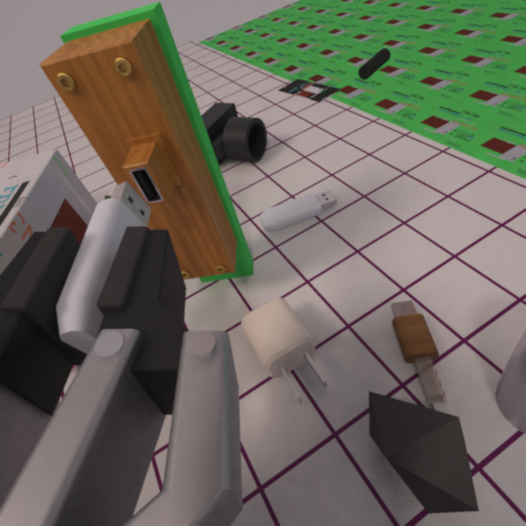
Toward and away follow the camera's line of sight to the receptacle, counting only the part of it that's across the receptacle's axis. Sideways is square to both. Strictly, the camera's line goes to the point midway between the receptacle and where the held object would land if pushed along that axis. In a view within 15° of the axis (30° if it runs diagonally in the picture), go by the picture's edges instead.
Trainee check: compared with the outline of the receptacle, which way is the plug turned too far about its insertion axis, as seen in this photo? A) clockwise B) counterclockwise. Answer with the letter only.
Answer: B
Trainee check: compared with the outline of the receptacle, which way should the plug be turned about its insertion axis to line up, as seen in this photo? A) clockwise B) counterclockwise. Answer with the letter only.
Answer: A
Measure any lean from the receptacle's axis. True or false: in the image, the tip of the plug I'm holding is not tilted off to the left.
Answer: False
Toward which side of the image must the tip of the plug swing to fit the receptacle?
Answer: Right
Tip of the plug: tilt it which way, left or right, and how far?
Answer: 4° to the right
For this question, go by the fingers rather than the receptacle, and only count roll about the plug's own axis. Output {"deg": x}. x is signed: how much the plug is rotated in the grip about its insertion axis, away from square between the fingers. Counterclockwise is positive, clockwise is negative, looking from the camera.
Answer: {"deg": 23}
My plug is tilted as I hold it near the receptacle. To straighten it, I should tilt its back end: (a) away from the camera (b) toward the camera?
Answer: a
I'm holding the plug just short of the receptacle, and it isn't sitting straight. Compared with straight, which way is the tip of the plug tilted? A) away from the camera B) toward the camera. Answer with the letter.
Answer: A
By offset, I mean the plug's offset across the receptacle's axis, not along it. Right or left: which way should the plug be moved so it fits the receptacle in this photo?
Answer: right
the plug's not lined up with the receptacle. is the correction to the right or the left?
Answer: to the right
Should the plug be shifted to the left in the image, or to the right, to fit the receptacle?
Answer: It should be shifted to the right.
